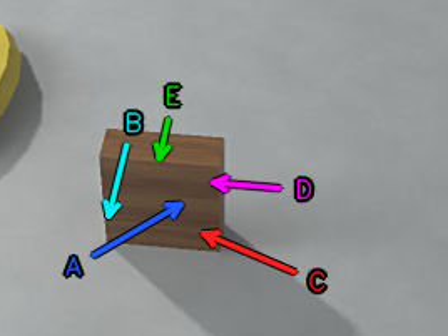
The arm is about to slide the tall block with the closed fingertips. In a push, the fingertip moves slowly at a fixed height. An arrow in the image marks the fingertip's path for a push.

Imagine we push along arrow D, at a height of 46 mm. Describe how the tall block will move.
It slides along with almost no turn.
